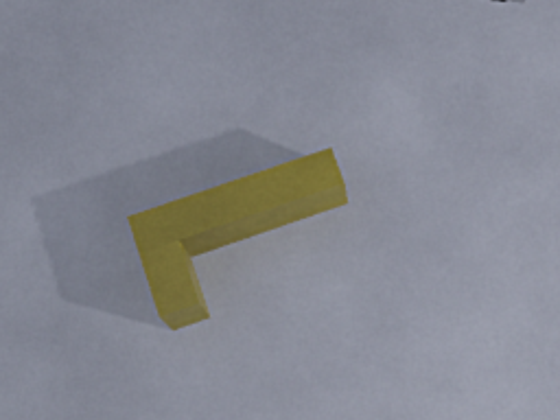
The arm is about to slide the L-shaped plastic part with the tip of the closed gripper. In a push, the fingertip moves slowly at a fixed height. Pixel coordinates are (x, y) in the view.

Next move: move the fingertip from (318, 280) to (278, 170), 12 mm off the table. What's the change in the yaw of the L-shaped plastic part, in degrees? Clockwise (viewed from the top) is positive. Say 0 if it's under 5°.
-32
